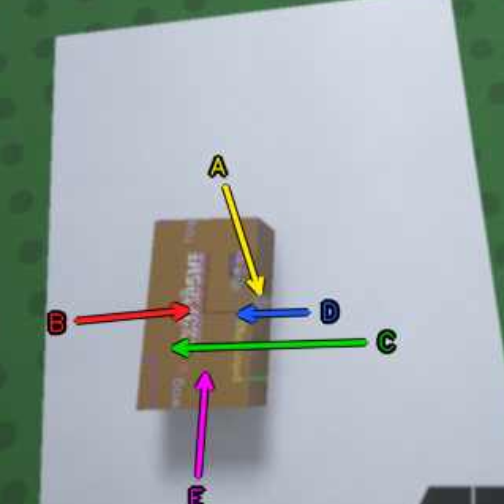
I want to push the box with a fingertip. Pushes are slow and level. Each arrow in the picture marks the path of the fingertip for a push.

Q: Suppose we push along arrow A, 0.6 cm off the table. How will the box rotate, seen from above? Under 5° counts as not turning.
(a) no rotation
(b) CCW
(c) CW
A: c
